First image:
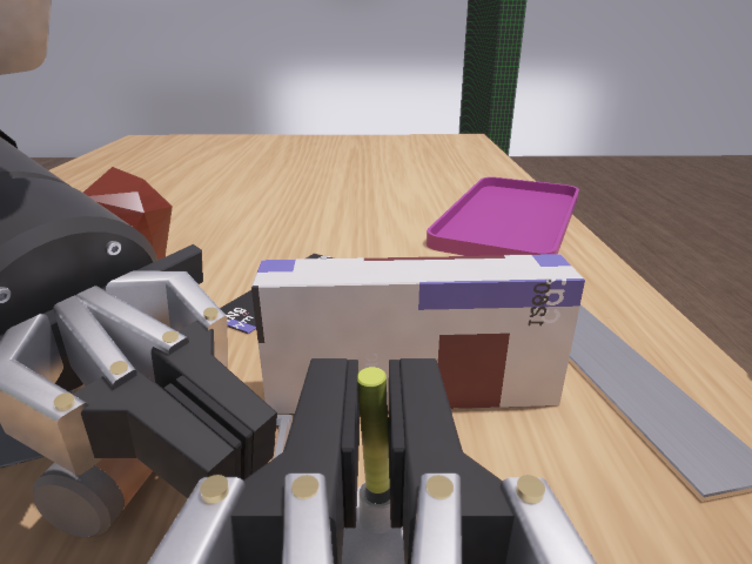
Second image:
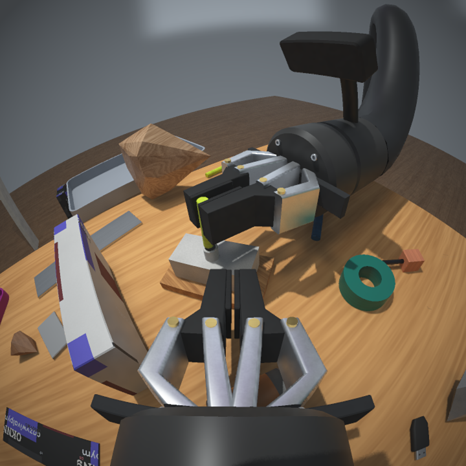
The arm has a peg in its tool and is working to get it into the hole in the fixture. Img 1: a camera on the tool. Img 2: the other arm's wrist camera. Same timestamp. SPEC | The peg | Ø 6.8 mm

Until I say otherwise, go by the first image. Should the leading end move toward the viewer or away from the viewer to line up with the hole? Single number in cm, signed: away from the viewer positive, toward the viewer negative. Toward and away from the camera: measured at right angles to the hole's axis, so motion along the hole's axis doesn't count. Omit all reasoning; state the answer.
-0.1
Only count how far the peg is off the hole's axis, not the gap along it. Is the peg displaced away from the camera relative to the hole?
Yes
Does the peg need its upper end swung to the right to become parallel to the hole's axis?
Yes
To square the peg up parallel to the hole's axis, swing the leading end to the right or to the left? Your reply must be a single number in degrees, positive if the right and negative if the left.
-3
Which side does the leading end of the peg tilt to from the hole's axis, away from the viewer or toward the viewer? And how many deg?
2° away
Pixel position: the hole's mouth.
[378, 491]
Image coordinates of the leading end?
[378, 483]
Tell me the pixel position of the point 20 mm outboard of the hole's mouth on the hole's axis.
[378, 434]
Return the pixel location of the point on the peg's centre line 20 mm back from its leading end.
[374, 427]
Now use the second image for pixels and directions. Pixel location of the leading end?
[208, 245]
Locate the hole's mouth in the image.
[210, 246]
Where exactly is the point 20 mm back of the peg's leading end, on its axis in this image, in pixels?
[205, 222]
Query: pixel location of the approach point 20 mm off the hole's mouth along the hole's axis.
[205, 224]
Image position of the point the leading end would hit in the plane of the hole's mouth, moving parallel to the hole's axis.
[209, 247]
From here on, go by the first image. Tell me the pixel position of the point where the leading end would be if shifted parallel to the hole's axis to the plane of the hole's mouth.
[378, 489]
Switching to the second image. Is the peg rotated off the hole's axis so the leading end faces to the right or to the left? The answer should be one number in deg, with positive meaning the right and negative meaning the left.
-3
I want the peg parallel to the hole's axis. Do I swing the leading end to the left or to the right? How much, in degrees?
3° right
